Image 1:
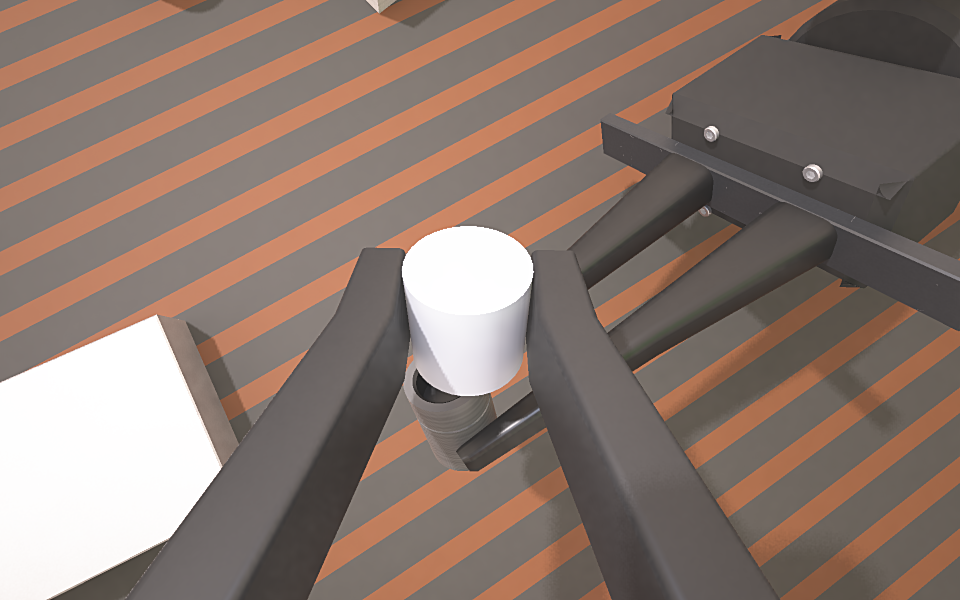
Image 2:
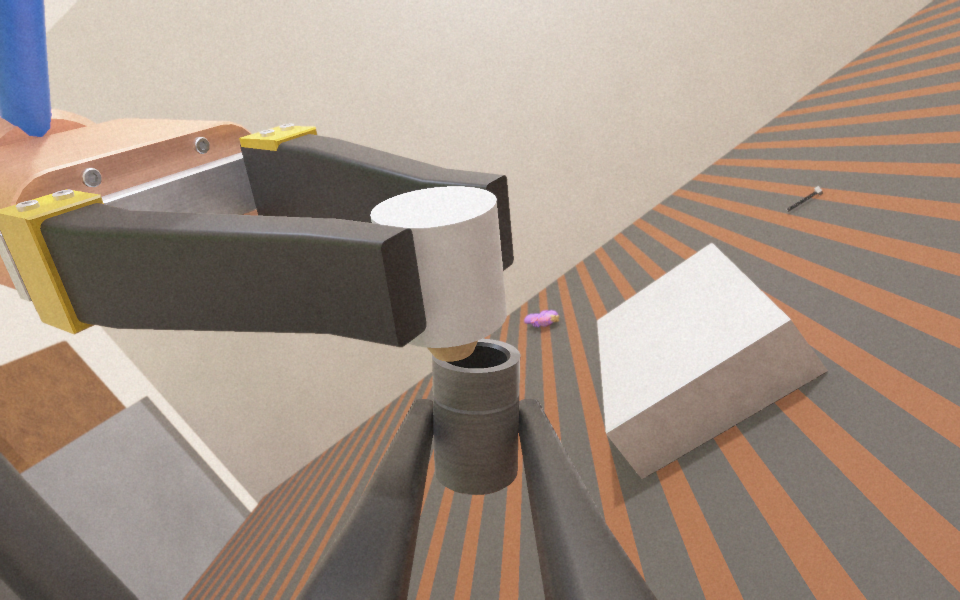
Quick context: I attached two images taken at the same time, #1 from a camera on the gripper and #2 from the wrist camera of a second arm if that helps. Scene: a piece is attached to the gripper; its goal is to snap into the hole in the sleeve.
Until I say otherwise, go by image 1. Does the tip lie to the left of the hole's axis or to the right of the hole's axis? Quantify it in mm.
6 mm right

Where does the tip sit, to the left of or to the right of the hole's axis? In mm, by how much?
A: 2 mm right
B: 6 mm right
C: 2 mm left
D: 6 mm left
B

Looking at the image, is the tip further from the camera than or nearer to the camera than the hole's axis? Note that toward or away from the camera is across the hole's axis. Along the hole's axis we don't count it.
Nearer

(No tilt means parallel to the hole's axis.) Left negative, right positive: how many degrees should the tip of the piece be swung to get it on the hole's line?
10°

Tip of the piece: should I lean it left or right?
Right.

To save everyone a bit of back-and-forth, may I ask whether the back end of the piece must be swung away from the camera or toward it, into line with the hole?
Away

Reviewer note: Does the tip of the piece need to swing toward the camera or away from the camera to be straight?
The tip needs to swing 3° toward the camera.
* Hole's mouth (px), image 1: (443, 376)
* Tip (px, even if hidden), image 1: (468, 370)
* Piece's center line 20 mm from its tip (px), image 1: (468, 315)
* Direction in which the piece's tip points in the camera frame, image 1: [-0.01, 0.69, 0.72]
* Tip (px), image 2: (453, 350)
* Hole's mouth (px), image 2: (476, 354)
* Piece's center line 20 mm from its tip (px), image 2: (442, 269)
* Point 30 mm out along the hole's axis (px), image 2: (476, 229)
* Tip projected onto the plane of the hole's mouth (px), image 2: (453, 363)
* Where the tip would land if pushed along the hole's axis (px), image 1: (470, 378)

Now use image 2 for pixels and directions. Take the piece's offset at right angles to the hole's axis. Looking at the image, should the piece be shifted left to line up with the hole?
No

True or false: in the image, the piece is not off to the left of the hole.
False
